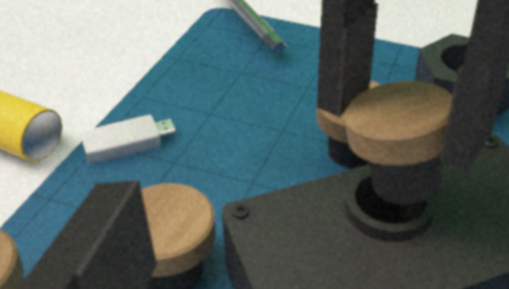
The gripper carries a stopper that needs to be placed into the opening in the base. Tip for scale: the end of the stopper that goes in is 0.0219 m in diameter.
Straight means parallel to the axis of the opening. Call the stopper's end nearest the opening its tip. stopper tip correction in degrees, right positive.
-13.0

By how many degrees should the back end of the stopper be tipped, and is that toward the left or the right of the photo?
13.0°, toward the right.

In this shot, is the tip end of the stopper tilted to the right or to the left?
It's tilted to the right.

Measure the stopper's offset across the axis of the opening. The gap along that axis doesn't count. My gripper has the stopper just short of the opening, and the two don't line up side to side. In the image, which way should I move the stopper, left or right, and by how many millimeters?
Left, 4 mm

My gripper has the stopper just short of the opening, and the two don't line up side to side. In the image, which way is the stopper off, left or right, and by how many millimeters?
Right, 4 mm

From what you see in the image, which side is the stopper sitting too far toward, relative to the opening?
The right

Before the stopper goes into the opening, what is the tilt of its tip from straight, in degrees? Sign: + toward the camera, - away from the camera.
+5.6°

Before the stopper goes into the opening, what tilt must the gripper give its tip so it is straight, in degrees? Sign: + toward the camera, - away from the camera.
-5.6°

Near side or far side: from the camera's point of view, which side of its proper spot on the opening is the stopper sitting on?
Near side
